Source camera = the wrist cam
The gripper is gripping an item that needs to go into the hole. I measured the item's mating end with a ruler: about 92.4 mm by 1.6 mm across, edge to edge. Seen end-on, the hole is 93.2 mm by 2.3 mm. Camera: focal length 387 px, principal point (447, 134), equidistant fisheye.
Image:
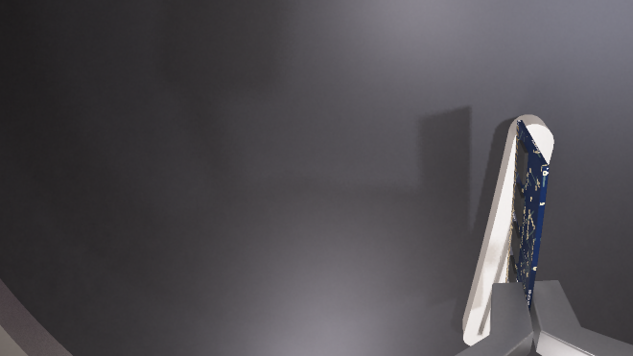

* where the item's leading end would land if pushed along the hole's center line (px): (505, 216)
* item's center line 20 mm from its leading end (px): (519, 275)
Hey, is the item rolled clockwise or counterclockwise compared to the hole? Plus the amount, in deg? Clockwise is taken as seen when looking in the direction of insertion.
counterclockwise, 9°
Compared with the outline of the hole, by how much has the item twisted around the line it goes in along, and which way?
Anticlockwise, 9°.
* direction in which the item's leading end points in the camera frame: [0.01, -0.33, 0.94]
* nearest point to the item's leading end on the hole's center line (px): (505, 294)
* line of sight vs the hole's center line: 40°
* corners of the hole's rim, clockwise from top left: (522, 177), (528, 177), (482, 334), (477, 334)
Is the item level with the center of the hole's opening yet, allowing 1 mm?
no
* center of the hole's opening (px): (500, 268)
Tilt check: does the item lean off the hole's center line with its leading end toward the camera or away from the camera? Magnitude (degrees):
0°
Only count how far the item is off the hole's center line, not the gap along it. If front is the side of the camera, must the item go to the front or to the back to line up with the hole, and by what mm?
To the back, 26.1 mm.
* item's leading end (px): (511, 240)
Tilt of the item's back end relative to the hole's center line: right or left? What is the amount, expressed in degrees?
0°
